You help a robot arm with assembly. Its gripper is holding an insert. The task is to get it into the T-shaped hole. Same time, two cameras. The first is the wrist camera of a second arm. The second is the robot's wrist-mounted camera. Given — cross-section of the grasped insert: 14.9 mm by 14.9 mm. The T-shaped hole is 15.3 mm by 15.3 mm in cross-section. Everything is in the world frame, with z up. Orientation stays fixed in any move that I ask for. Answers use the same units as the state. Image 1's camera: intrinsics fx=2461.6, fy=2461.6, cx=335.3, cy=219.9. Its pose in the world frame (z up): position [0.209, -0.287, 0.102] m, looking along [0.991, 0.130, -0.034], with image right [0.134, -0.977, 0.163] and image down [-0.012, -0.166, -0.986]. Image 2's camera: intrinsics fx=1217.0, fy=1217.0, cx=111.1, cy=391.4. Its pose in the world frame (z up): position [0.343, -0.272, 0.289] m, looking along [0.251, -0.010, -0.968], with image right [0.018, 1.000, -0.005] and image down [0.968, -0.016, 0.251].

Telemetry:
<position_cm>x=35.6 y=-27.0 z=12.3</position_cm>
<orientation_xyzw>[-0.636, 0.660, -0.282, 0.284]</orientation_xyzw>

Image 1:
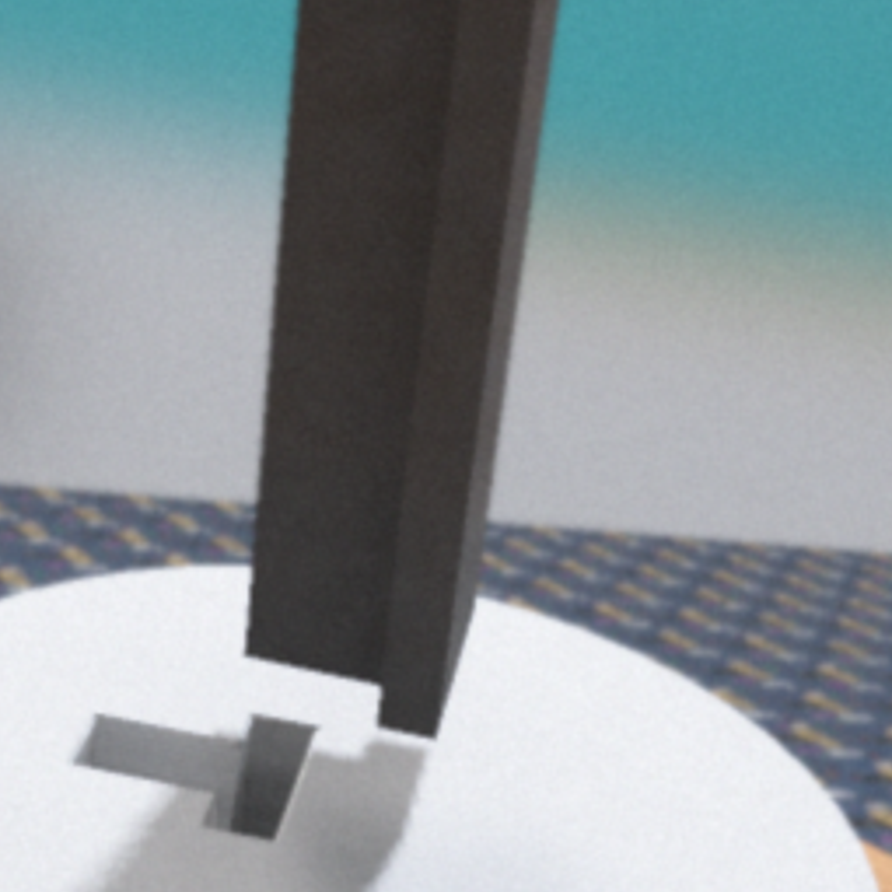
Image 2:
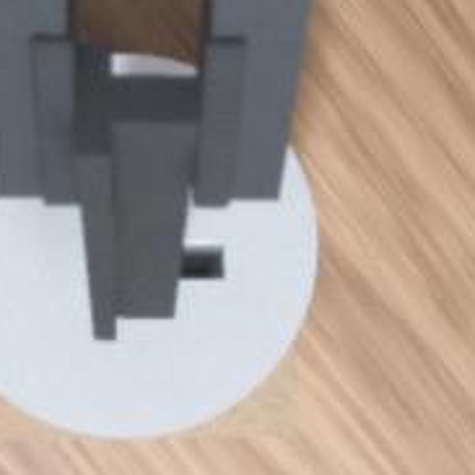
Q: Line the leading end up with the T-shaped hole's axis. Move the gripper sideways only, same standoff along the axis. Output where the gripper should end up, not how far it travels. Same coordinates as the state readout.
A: x=34.8 y=-26.0 z=12.1
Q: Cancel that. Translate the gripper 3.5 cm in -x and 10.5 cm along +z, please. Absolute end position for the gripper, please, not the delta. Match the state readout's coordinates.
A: x=32.1 y=-27.0 z=22.8
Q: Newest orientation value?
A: [-0.636, 0.660, -0.282, 0.284]
